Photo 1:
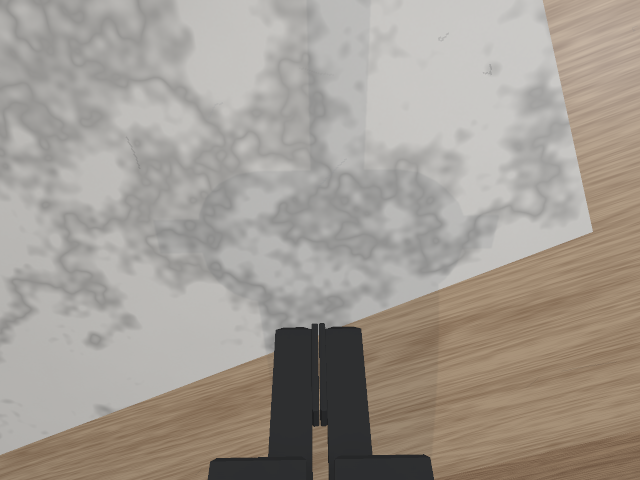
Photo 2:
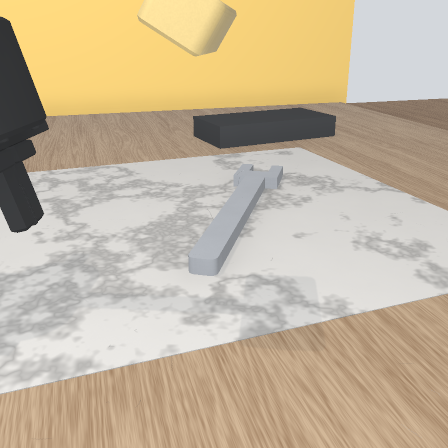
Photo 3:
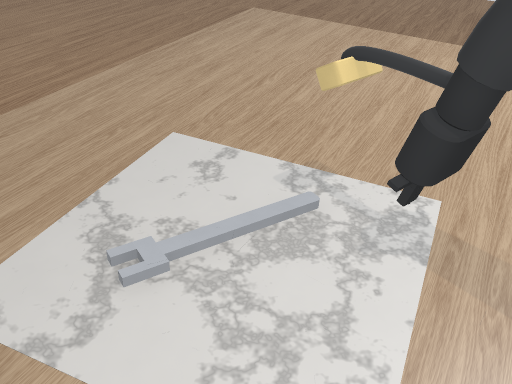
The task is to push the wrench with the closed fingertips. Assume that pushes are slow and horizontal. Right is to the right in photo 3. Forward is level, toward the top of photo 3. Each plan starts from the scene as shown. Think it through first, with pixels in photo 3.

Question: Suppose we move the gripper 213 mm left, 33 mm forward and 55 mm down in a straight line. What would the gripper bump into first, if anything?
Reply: Path of the gripper's tip: [405, 201] to [193, 217]
Height above the table: 41 mm to -14 mm
After 120 mm, a finger hits the wrench at [293, 209].
Answer: The wrench

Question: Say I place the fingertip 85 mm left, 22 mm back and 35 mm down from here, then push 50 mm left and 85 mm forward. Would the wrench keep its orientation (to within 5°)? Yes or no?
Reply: Center of mass: [216, 233]
Path: [317, 239] to [264, 189]
Looking along the push, its line passes 83 mm right of the center of mass.
Pushing on the right turns it counterclockwise.
Answer: No

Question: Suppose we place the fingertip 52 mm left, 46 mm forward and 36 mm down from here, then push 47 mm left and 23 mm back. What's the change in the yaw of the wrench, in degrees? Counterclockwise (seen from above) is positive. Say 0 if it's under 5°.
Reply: Center of mass: [216, 233]
Path: [341, 202] to [300, 212]
Looking along the push, its line passes 1 mm left of the center of mass.
That leaves almost no lever to turn it.
Answer: 0
